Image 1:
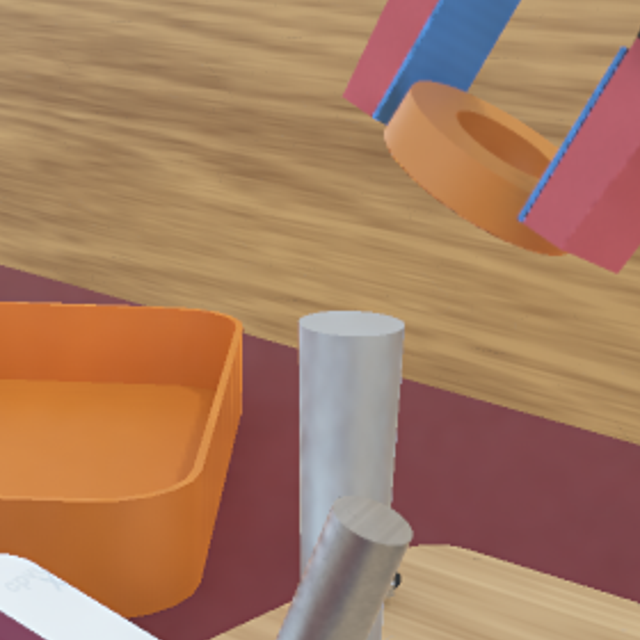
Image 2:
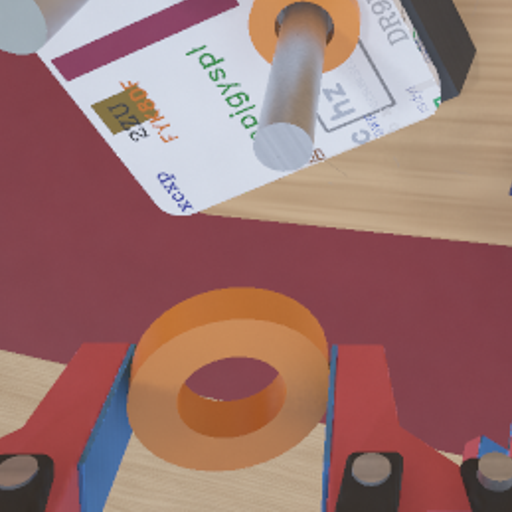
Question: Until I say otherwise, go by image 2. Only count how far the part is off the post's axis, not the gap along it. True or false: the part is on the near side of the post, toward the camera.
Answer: False

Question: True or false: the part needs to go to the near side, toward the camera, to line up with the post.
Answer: True

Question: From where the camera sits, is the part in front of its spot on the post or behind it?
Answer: behind

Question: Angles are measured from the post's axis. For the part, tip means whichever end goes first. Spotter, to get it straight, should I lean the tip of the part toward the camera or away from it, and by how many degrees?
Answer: Toward the camera, 6°

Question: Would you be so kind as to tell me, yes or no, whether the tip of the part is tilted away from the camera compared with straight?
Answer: Yes

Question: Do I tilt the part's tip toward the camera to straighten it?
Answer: Yes.

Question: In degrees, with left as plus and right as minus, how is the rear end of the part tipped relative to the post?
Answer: -8°

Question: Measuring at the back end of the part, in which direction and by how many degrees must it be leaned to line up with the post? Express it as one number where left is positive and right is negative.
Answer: +8°

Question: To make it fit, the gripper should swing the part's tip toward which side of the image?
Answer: Right

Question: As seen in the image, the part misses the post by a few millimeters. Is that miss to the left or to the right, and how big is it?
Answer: To the left, 1.8 mm

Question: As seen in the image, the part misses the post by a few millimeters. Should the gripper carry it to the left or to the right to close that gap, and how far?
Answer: To the right, 1.8 mm
